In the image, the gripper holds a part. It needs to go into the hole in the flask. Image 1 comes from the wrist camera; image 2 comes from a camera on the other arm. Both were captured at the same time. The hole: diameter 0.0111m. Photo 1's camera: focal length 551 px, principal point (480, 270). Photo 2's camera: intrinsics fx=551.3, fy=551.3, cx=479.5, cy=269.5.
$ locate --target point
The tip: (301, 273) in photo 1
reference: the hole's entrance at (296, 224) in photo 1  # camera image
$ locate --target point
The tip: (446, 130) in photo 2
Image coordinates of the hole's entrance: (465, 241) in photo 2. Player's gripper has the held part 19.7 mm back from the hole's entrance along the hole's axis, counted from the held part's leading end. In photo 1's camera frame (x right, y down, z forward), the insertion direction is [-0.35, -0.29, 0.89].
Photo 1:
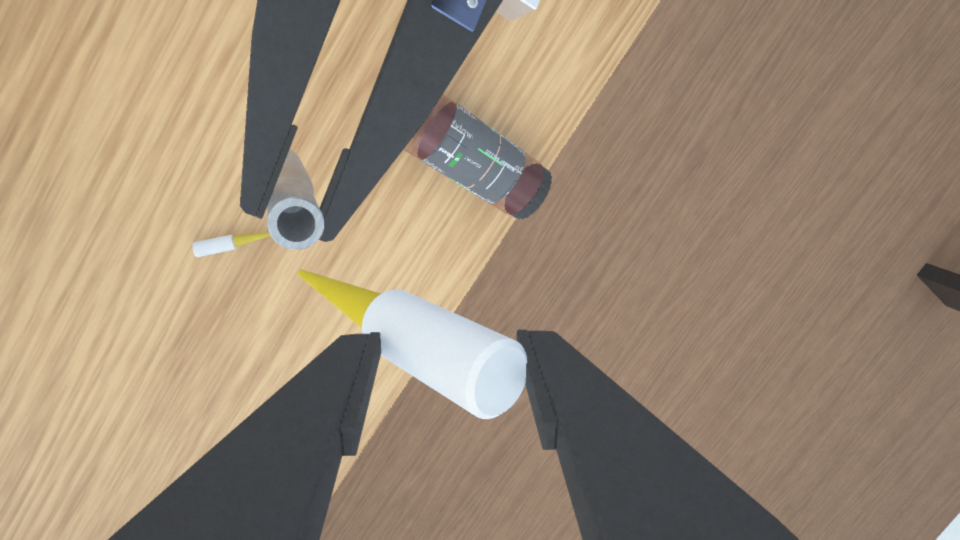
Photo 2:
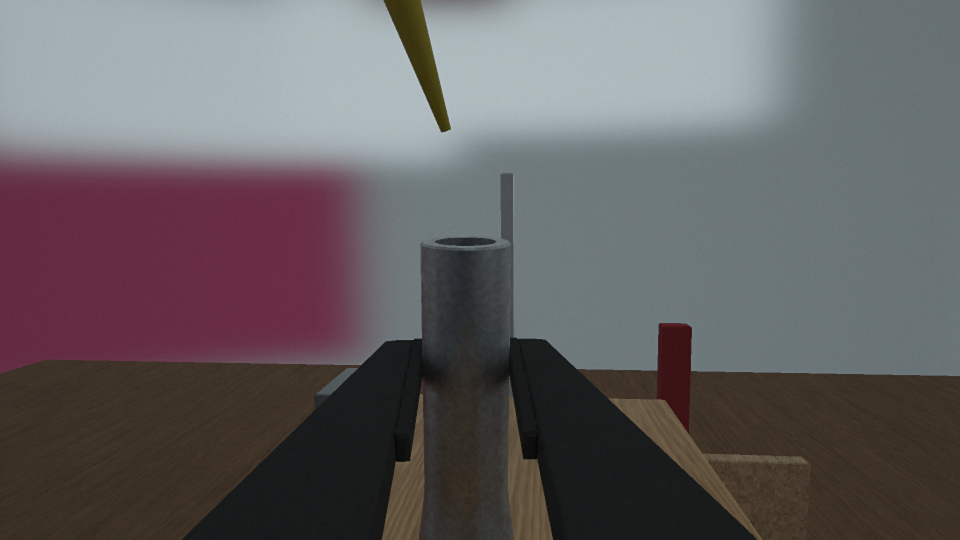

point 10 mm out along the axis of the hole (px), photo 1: (298, 231)
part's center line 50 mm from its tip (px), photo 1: (402, 327)
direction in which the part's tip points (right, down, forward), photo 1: [-0.65, -0.22, 0.72]
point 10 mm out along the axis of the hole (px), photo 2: (465, 184)
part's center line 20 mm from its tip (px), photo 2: (408, 19)
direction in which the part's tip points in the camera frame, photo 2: [0.30, 0.89, 0.35]
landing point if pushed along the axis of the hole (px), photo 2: (447, 235)
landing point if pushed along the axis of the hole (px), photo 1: (297, 254)
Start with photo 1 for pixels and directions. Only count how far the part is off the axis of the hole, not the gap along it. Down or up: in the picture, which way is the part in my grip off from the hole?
down
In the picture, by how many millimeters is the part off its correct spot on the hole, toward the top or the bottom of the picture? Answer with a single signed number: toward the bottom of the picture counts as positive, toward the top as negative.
+9.3 mm
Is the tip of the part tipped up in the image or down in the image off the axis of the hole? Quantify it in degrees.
down, 0.6 degrees
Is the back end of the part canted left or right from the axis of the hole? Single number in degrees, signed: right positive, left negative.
20.6
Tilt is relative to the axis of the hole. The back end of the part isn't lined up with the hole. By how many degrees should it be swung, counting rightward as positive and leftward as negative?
-20.6°
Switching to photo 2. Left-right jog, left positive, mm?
-3.5 mm
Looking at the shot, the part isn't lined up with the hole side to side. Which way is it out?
Left
